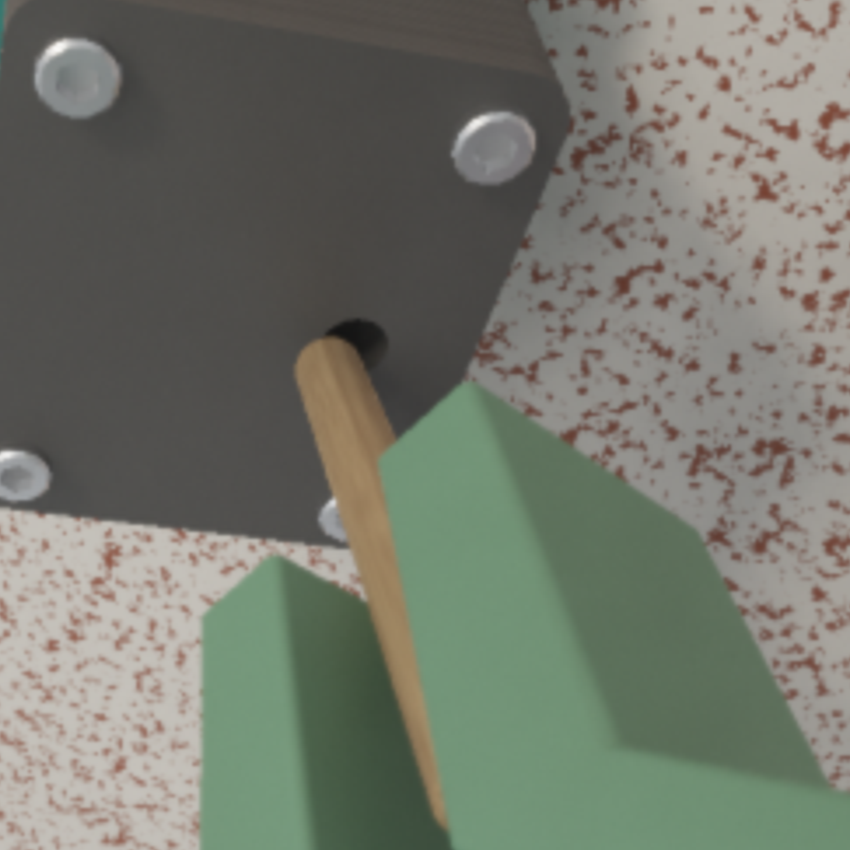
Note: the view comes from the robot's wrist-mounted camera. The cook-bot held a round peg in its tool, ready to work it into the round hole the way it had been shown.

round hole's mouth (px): (353, 347)
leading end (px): (327, 367)
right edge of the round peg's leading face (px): (360, 360)
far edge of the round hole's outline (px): (358, 373)
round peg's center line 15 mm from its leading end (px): (353, 437)
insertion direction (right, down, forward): [-0.03, -0.73, 0.68]
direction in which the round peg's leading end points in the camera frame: [-0.04, -0.48, 0.88]
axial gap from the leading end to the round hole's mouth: 1.7 mm
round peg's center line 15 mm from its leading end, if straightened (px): (347, 490)
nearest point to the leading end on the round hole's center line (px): (356, 360)
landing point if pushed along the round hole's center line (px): (325, 355)
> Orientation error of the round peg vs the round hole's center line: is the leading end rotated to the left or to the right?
left
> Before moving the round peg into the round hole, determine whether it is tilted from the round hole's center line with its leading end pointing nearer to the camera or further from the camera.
further
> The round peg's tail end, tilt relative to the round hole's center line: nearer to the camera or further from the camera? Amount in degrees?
nearer, 18 degrees
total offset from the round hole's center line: 2.4 mm
